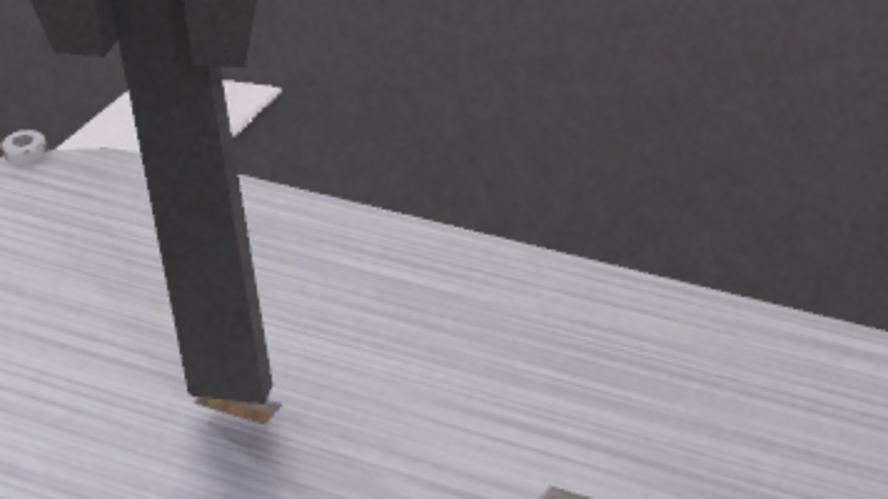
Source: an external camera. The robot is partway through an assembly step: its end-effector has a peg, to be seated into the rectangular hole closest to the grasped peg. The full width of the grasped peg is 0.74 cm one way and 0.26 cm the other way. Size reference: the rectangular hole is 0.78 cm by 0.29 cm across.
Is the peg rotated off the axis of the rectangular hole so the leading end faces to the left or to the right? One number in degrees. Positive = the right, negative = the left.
1
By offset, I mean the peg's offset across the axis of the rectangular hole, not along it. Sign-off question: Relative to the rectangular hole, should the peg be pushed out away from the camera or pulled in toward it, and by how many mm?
Out away from the camera, 0.8 mm
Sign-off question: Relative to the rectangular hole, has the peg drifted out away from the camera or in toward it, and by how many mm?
In toward the camera, 0.8 mm
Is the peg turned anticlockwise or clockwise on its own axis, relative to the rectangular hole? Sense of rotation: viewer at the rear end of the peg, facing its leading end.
Anticlockwise
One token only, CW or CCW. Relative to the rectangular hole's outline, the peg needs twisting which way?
CW
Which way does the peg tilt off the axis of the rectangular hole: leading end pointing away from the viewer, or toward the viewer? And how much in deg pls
5° away
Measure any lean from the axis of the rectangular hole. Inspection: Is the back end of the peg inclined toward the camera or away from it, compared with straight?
The back end is inclined 5° toward the camera.
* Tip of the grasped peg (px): (230, 390)
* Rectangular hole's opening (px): (237, 403)
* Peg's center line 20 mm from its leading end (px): (200, 224)
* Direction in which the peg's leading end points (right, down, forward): [0.10, 0.77, 0.63]
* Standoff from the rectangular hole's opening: 2.3 mm
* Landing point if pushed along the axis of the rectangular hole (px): (233, 409)
